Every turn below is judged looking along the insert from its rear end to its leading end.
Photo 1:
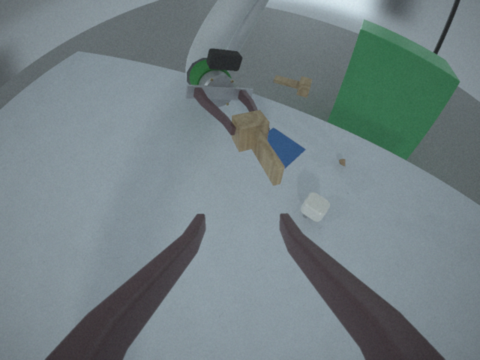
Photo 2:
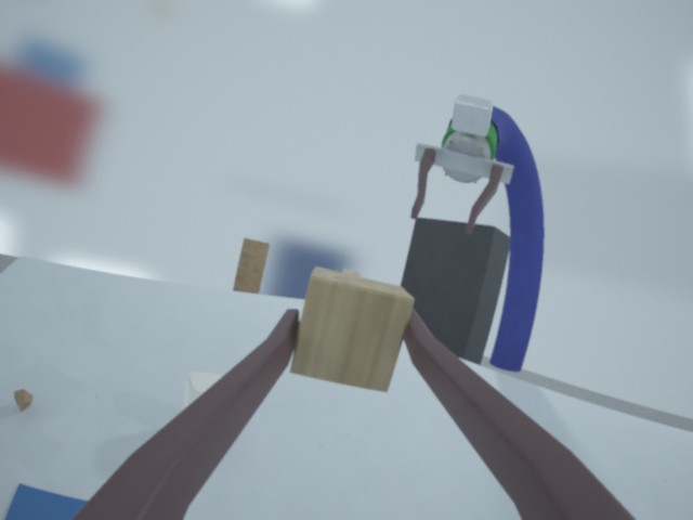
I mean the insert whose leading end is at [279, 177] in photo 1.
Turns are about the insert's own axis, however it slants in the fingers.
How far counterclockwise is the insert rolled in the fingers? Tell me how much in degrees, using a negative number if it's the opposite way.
-14
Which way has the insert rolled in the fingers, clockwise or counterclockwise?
clockwise
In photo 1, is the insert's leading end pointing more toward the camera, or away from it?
toward
